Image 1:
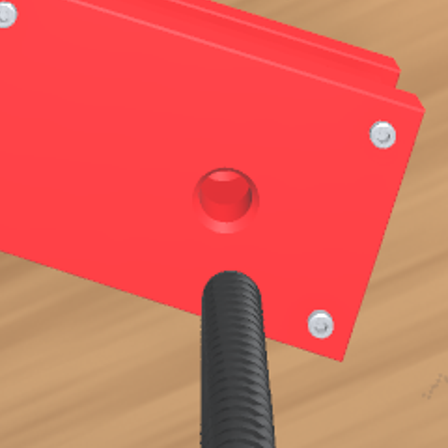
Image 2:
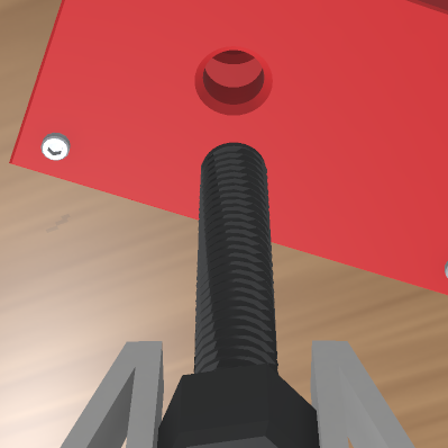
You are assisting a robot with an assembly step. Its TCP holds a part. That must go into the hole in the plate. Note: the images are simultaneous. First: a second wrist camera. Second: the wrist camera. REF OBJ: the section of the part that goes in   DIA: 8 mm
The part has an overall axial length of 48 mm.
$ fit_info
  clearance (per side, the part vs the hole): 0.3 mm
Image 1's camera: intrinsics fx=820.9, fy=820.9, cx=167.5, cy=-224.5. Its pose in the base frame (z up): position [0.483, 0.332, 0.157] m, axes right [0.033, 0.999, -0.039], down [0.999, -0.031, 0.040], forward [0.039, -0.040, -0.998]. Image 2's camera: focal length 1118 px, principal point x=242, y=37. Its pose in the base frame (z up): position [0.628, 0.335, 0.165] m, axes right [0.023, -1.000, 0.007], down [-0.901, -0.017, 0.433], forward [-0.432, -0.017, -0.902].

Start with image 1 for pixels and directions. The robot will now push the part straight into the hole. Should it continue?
Yes. It's lined up and straight, so guide it straight in.
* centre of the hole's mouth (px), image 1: x=225, y=200
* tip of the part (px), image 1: x=231, y=297
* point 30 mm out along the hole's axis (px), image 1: x=233, y=336
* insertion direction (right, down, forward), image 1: [0.04, -0.04, 1.00]
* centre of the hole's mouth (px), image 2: x=233, y=81
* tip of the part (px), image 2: x=233, y=169
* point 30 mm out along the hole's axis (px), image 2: x=233, y=205
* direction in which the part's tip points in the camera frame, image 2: [-0.01, -0.43, 0.90]
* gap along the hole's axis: 22.7 mm
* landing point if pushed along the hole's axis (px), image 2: x=233, y=80
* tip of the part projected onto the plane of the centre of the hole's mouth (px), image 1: x=225, y=201
